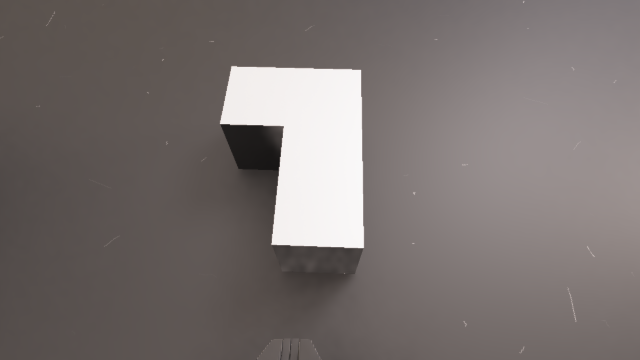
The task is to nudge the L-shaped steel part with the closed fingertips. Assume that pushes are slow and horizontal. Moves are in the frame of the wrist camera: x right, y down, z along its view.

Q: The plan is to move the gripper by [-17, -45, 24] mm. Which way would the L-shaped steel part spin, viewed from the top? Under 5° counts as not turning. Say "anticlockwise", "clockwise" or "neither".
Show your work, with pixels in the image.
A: The push goes from [291, 344] to [248, 187].
In the image, it goes mostly up.
The center of mass is at [306, 157]. Projected to the push's height, it's at [305, 140].
The push's line passes left of the center of mass.
Pushing up, left of the center of mass, turns it clockwise.
Answer: clockwise
